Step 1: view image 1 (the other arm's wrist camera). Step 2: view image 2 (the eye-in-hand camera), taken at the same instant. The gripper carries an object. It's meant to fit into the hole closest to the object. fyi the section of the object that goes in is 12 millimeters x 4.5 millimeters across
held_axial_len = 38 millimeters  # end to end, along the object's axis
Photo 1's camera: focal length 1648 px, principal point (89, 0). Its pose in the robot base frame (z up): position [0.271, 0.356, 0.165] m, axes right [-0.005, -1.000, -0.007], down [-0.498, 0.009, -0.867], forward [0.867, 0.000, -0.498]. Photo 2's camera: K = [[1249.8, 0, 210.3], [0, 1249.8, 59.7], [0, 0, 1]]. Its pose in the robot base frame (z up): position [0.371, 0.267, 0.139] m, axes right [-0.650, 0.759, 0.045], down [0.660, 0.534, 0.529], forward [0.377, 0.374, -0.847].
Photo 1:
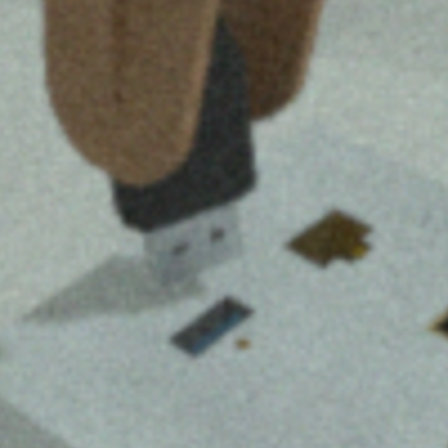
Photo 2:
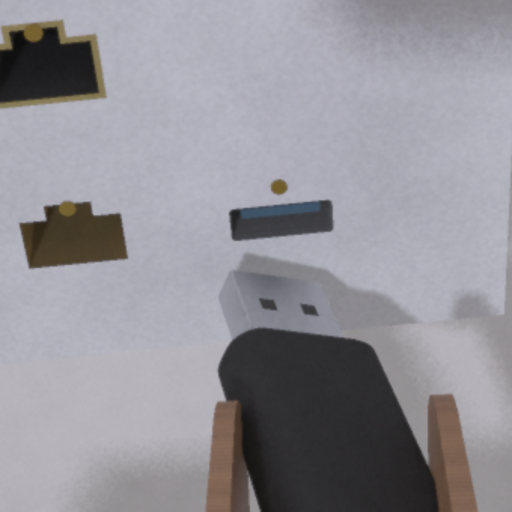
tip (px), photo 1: (195, 262)
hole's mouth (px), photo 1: (211, 325)
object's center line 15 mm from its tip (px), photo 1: (183, 178)
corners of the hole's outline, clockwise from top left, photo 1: (164, 340), (227, 294), (256, 311), (194, 359)
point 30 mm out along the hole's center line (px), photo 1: (218, 134)
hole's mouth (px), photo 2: (281, 220)
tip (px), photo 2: (269, 289)
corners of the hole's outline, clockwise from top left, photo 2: (228, 209), (332, 199), (333, 231), (232, 241)
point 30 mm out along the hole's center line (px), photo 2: (309, 410)
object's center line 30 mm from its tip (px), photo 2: (346, 489)
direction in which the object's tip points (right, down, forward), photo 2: [-0.22, -0.51, 0.83]
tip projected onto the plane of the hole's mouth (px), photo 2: (264, 254)
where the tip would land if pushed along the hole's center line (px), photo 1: (193, 299)
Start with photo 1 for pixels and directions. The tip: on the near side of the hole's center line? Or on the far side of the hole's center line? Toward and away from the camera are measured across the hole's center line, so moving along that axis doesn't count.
far side
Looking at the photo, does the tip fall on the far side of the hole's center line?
yes
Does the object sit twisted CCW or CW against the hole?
It sits twisted 26° CW.
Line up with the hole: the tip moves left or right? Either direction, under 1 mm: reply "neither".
right
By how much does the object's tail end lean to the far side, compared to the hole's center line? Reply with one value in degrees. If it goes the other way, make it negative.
-7
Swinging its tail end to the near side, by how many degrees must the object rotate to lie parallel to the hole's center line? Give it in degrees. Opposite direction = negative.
-7
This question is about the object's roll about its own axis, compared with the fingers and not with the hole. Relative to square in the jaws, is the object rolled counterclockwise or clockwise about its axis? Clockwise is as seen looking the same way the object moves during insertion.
clockwise
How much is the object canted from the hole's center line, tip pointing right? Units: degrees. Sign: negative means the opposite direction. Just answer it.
7
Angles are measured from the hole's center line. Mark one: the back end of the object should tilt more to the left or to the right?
right
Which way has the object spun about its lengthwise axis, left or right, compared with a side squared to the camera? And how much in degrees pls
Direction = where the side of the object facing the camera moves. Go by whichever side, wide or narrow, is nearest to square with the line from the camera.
right, 18°
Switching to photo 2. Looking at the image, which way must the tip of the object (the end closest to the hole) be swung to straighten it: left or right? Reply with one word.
right
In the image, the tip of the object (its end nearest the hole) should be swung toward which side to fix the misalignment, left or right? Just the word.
right
